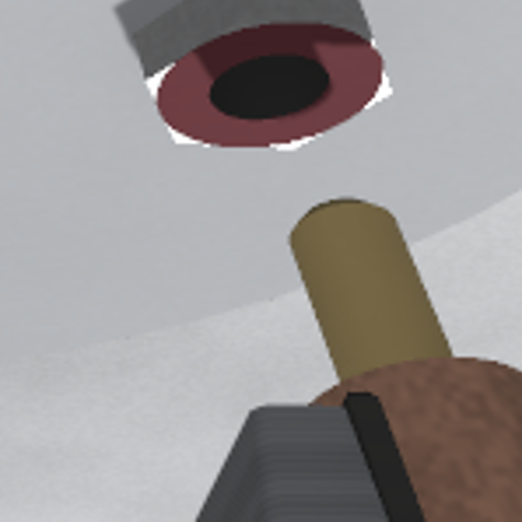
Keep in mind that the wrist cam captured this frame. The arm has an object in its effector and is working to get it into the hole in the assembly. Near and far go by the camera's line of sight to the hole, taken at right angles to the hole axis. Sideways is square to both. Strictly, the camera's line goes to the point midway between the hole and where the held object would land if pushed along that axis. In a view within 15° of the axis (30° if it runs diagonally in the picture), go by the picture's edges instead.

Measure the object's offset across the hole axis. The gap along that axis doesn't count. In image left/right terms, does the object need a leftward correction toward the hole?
Yes
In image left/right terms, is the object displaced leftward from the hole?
No
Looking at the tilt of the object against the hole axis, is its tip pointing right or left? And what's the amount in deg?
Left, 2.6°
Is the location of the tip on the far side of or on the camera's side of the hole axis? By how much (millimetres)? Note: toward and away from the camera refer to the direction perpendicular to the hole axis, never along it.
Far side, 6 mm
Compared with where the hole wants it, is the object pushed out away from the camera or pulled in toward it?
Pushed out
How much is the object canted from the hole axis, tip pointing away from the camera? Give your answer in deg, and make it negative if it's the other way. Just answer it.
3.1
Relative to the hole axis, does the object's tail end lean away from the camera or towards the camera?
Towards
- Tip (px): (337, 219)
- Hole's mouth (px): (268, 87)
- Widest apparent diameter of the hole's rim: 122 px
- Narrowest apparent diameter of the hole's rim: 63 px
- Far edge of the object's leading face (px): (343, 238)
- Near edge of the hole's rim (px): (258, 56)
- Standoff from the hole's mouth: 5 mm
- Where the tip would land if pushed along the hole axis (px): (310, 139)
